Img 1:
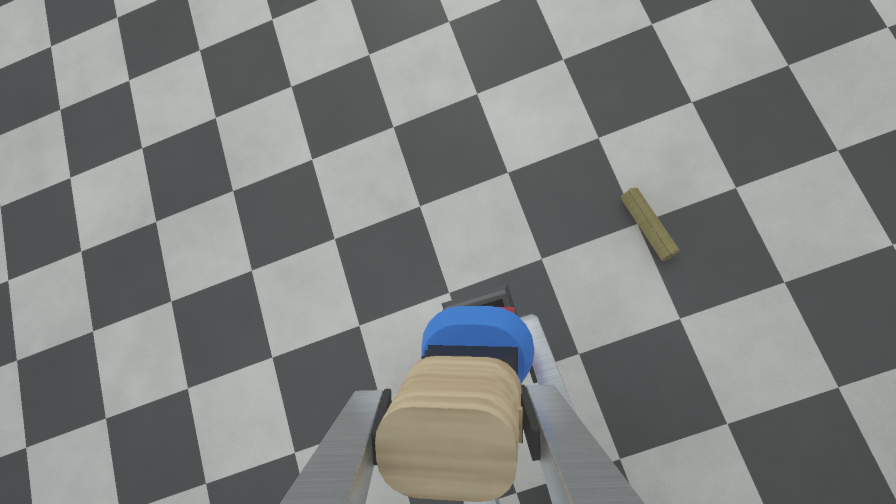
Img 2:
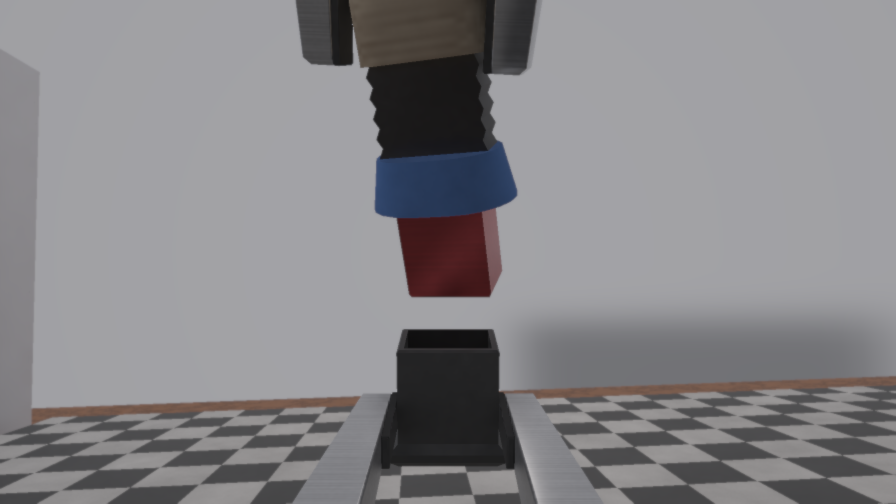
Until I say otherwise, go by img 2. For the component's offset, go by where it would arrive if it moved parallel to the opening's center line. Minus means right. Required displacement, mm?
1.9 mm

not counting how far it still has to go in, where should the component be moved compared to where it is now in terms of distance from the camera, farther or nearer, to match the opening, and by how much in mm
nearer, 0.8 mm

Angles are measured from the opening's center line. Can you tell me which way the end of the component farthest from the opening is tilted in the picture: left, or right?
Left

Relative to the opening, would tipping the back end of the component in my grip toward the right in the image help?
Yes

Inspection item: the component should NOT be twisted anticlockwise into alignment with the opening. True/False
False

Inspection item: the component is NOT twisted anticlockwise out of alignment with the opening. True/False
True

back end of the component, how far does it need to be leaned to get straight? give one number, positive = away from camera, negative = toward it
+10°

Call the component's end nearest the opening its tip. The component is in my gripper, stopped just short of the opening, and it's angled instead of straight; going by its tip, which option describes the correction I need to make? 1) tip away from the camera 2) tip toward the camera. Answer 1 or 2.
2

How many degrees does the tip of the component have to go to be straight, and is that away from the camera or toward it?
10°, toward the camera
